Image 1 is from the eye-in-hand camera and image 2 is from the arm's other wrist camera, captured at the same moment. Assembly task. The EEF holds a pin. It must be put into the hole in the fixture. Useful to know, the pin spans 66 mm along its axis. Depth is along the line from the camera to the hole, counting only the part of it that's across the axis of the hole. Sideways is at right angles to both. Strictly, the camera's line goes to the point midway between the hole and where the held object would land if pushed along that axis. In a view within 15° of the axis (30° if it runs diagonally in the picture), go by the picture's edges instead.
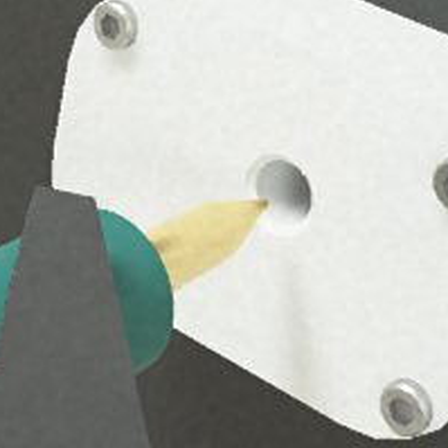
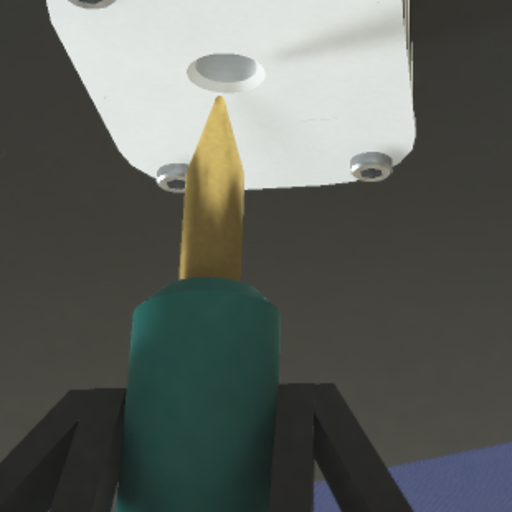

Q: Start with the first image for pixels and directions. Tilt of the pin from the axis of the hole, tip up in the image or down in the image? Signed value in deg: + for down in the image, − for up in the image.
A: 0

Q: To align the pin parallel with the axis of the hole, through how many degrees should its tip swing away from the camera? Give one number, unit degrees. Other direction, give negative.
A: 0

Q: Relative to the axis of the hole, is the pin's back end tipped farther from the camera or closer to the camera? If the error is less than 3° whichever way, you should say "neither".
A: neither
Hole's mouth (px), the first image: [278, 195]
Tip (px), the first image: [265, 202]
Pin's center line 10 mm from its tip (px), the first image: [201, 237]
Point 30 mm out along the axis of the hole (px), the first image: [70, 312]
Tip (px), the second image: [219, 98]
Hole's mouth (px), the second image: [226, 73]
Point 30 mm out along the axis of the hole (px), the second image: [210, 363]
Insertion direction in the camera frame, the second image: [-0.04, -0.82, 0.57]
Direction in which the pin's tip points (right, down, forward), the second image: [-0.04, -0.83, 0.56]
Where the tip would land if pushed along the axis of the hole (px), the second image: [221, 72]
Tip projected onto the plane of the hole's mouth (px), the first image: [283, 192]

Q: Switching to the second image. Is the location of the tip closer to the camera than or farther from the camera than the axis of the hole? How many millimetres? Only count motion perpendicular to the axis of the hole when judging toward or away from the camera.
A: 0.3 mm closer
